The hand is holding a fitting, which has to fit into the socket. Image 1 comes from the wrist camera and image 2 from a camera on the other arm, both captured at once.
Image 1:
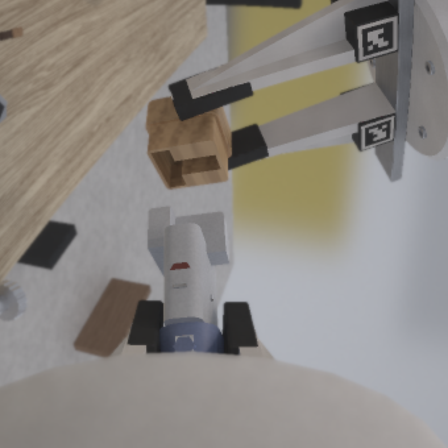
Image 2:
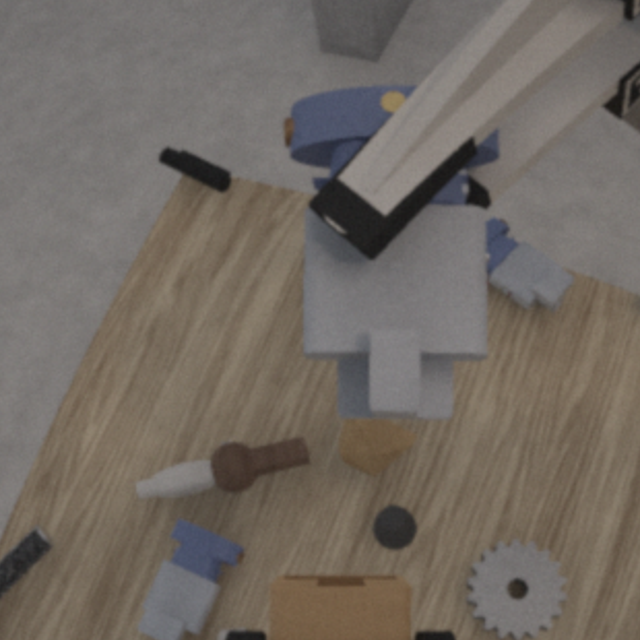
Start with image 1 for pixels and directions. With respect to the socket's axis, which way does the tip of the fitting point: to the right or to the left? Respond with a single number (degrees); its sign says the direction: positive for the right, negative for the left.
-3

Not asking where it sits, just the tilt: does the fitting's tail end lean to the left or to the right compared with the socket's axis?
Right

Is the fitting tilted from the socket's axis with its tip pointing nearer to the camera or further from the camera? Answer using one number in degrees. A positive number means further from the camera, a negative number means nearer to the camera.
+1

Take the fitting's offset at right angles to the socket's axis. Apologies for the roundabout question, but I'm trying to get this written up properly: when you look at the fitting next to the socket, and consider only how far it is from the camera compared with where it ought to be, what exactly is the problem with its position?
It's too close to the camera

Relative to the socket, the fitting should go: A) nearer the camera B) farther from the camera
B

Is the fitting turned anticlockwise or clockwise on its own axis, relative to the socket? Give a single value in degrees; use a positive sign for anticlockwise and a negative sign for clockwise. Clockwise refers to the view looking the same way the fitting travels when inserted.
-4
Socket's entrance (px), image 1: (188, 166)
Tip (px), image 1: (191, 222)
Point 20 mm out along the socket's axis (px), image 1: (187, 213)
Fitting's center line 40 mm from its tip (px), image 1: (193, 346)
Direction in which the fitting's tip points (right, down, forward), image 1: [-0.01, -0.87, 0.49]
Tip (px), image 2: (395, 415)
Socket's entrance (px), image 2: (340, 580)
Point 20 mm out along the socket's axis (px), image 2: (340, 471)
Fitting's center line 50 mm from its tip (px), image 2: (394, 153)
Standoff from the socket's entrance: 29.7 mm
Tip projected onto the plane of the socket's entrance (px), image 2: (394, 582)
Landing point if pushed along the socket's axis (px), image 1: (193, 147)

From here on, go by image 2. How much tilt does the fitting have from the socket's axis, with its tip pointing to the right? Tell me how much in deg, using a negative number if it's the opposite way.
-1
